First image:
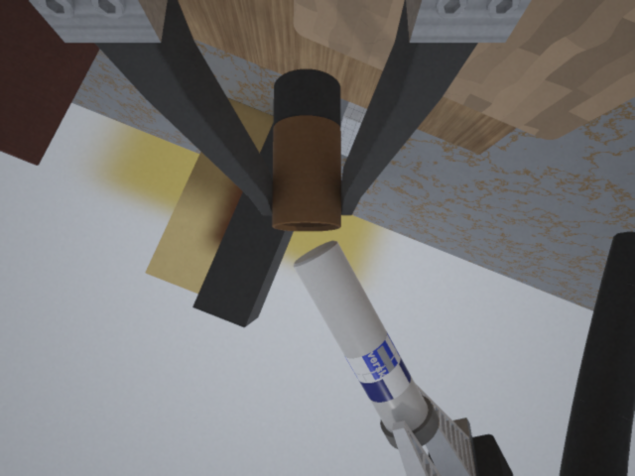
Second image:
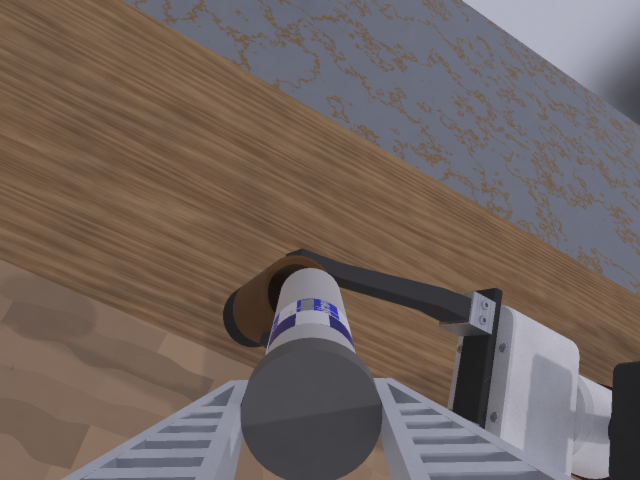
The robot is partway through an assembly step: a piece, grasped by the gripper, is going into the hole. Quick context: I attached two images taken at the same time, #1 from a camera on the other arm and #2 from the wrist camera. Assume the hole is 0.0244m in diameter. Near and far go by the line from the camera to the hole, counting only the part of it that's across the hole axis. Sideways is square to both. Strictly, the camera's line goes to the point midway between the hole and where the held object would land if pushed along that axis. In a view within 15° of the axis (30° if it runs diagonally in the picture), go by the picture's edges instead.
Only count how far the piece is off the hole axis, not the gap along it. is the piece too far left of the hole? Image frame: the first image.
no
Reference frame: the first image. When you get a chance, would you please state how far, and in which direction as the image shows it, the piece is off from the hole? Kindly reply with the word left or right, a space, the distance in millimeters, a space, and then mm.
right 3.2 mm
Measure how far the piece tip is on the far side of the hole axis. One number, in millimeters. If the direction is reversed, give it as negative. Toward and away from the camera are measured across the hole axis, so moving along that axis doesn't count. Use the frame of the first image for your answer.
-1.3
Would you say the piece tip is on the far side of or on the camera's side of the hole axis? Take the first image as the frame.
camera's side
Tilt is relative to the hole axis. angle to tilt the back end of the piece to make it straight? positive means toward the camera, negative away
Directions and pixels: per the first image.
+13°
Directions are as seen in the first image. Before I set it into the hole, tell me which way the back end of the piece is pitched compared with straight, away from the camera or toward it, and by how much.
Away from the camera by 13°
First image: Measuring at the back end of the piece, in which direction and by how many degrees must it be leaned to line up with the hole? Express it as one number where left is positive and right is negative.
+29°
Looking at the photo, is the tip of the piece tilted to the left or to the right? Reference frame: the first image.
To the left.
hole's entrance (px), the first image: (306, 227)
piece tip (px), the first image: (314, 251)
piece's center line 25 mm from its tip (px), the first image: (341, 299)
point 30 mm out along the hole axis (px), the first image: (306, 295)
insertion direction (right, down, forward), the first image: [0.00, -1.00, 0.08]
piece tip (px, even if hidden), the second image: (310, 297)
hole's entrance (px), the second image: (299, 293)
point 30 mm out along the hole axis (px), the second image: (330, 277)
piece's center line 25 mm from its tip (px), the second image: (310, 315)
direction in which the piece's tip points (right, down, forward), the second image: [-0.02, -0.13, 0.99]
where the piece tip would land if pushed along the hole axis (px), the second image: (299, 302)
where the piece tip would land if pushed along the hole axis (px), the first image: (314, 227)
